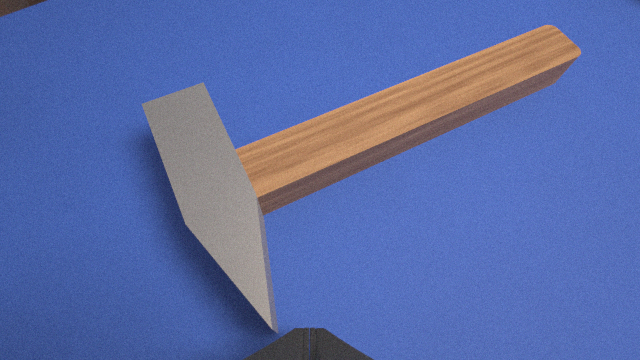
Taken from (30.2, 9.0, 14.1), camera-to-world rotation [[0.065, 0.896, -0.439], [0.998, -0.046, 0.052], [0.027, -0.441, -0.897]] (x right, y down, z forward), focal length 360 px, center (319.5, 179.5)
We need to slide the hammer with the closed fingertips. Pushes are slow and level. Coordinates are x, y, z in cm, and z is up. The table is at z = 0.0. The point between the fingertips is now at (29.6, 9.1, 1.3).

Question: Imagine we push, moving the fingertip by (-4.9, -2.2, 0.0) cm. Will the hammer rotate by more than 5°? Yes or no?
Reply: Yes

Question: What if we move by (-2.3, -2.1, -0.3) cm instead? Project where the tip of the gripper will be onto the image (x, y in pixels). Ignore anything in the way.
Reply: (246, 273)

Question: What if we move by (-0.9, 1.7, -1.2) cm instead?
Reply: (355, 307)

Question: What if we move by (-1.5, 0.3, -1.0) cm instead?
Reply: (314, 292)
